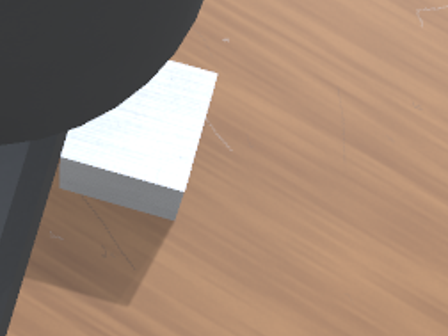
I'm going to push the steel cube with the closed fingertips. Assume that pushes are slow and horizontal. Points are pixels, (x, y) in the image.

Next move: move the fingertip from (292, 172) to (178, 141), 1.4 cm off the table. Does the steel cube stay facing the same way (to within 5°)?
Yes.
